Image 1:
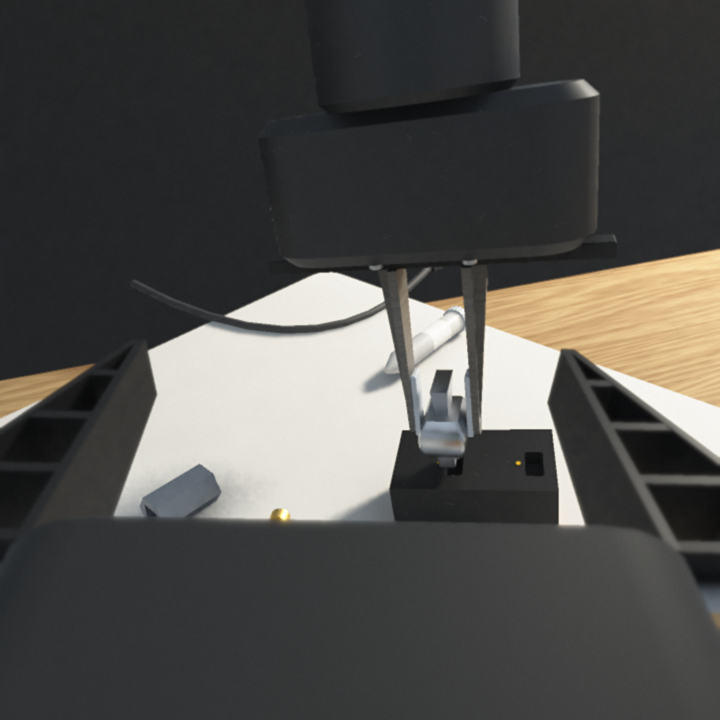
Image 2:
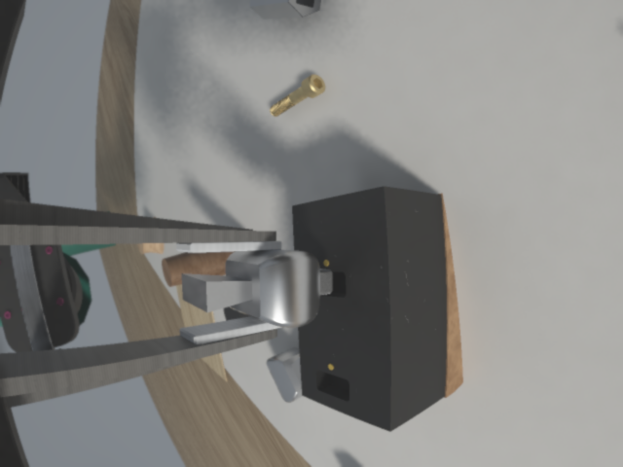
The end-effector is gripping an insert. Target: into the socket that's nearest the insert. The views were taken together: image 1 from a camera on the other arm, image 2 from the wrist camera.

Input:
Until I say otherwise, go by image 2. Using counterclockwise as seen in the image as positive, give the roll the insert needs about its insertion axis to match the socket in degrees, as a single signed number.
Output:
4
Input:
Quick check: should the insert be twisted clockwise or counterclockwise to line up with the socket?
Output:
counterclockwise
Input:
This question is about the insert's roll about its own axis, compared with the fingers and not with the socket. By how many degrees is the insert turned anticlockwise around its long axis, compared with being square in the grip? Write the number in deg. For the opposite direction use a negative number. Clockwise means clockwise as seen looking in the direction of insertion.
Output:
0
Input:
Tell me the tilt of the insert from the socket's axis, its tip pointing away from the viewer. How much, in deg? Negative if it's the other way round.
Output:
0
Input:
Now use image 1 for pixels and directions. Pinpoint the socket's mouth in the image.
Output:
[454, 463]
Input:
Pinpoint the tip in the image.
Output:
[449, 456]
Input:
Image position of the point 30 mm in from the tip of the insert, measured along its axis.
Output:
[443, 400]
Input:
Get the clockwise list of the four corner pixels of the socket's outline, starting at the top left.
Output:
[447, 451], [464, 451], [462, 475], [444, 475]
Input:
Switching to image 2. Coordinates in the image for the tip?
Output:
[316, 279]
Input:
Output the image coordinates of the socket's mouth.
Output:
[327, 283]
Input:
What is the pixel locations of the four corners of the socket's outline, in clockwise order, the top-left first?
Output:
[311, 271], [345, 271], [346, 297], [312, 294]
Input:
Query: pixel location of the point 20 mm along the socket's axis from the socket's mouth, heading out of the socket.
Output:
[274, 290]
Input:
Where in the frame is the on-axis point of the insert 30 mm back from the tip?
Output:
[228, 288]
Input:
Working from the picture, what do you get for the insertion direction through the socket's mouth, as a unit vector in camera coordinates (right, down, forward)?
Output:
[0.78, -0.01, 0.63]
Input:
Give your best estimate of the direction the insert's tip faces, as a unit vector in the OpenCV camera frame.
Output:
[0.78, -0.01, 0.63]
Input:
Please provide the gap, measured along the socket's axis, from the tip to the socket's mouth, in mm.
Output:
4 mm
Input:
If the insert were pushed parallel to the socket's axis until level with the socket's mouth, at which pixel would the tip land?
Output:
[326, 277]
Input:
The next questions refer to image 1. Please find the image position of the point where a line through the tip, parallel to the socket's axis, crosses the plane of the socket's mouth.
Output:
[450, 463]
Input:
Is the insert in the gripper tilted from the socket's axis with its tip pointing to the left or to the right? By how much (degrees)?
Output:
0 degrees
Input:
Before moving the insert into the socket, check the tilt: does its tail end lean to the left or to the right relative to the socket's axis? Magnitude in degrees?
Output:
0 degrees
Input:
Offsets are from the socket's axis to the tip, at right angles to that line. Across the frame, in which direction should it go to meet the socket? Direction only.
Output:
right
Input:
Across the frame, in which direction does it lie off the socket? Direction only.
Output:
left
